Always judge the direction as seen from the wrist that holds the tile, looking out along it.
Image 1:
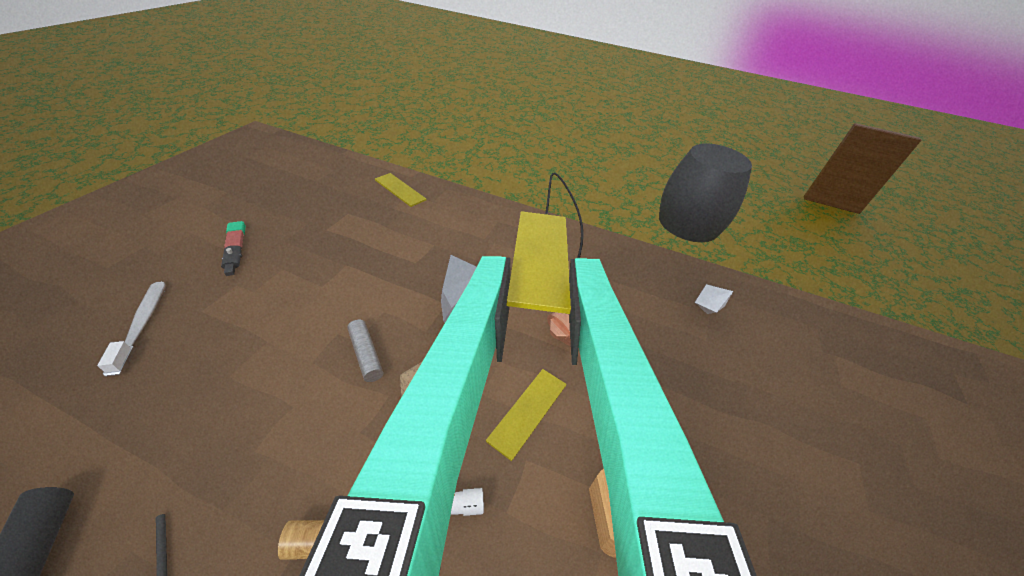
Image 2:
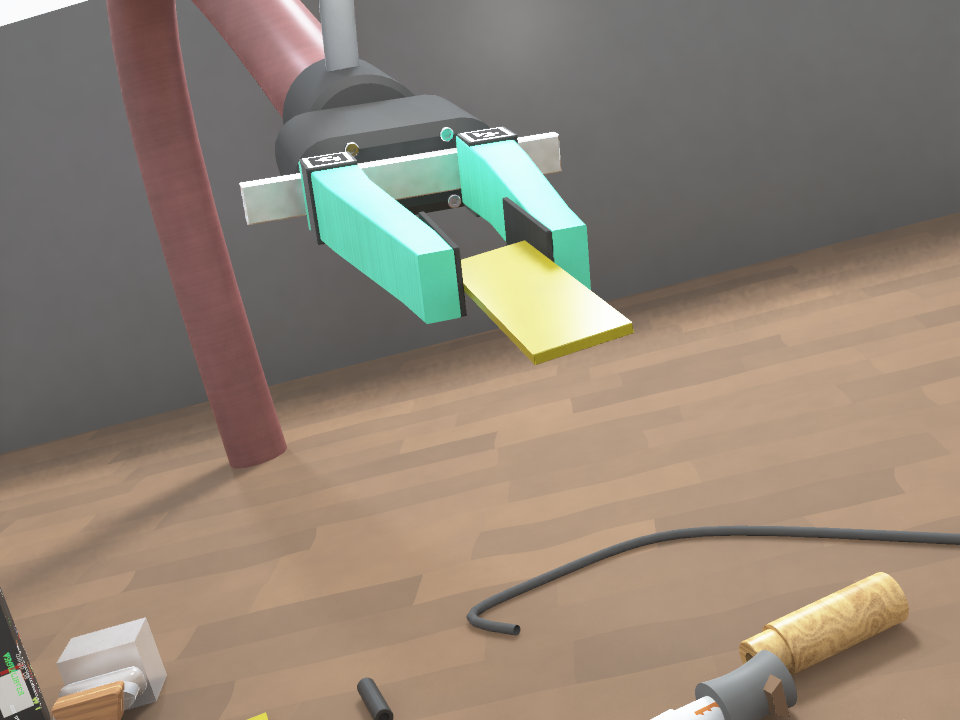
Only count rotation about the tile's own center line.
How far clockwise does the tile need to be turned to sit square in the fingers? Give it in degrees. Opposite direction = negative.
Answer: -7
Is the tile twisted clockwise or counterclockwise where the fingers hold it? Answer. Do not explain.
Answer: Clockwise
